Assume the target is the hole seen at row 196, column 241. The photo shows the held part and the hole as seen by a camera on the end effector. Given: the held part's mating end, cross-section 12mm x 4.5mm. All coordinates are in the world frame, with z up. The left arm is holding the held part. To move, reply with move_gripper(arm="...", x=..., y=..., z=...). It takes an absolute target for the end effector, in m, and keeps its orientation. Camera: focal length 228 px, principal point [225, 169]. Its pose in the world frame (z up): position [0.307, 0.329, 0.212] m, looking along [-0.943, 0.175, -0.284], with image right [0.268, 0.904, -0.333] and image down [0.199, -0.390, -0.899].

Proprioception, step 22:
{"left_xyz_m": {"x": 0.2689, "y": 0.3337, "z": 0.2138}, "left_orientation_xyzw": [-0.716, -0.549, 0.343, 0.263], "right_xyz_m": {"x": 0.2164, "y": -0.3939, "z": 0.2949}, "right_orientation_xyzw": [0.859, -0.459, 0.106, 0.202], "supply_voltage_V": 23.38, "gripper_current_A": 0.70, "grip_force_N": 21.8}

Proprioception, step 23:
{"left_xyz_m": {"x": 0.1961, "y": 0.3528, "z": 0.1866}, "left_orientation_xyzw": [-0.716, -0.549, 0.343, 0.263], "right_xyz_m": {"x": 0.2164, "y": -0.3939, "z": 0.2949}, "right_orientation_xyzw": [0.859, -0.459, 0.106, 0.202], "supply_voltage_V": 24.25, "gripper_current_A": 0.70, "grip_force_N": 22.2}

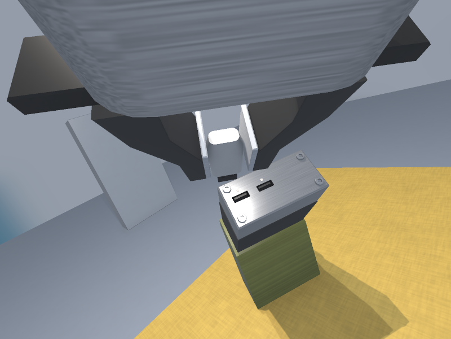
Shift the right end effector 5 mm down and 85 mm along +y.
move_gripper(arm="right", x=0.2164, y=-0.3089, z=0.2899)
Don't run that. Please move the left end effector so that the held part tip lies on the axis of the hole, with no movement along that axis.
move_gripper(arm="left", x=0.2011, y=0.3594, z=0.1816)
